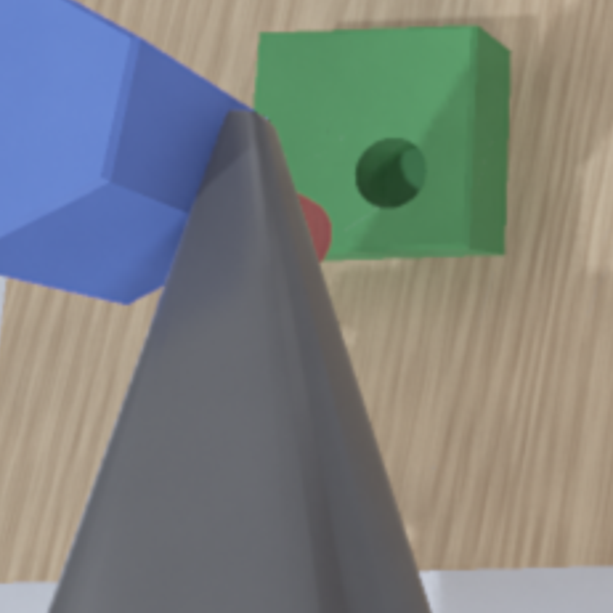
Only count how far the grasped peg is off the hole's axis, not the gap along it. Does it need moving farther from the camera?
Yes.

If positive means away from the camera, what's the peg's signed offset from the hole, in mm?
-10.4 mm

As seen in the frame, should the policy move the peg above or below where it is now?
Above

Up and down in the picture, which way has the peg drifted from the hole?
Down

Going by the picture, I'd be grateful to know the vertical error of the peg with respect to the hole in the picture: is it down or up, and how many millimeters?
Down, 13.3 mm

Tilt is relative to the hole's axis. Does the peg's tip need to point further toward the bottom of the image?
No
